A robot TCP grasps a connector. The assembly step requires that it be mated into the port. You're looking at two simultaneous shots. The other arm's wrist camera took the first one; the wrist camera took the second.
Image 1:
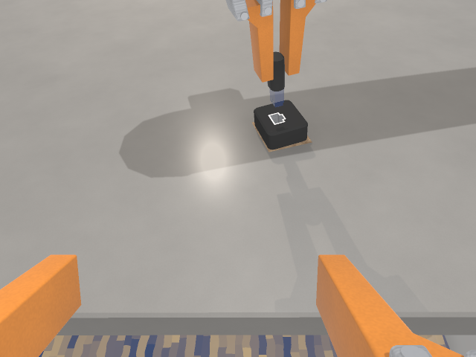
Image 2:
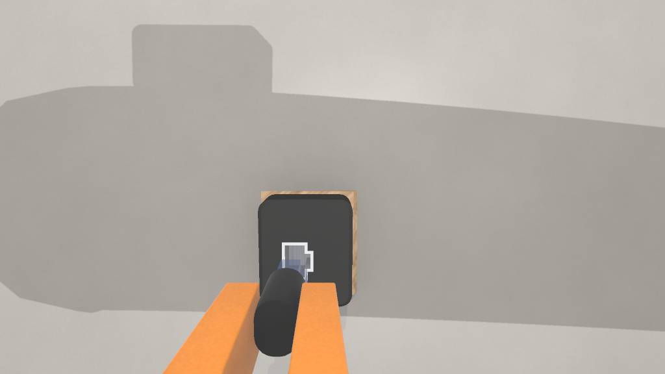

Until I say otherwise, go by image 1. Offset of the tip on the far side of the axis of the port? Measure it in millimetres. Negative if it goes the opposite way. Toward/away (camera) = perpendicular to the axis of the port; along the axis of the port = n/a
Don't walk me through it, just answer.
-0.2
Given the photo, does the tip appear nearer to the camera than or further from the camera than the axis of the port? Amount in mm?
0.2 mm nearer
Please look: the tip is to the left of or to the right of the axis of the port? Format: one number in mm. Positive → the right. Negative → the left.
+0.2
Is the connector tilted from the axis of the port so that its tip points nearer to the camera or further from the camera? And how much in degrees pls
0 degrees
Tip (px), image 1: [276, 102]
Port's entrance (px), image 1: [276, 118]
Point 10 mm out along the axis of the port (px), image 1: [276, 108]
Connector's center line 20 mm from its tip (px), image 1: [275, 80]
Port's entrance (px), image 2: [294, 261]
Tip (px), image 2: [291, 275]
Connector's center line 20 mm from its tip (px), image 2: [284, 298]
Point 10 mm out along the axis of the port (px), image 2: [292, 269]
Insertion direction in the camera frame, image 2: [0.00, -0.12, 0.99]
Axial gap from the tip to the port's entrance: 15.7 mm
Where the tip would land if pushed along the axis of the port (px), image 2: [295, 262]
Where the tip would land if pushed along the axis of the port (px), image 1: [276, 118]
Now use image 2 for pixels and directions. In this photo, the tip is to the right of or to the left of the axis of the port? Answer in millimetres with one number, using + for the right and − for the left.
+0.2
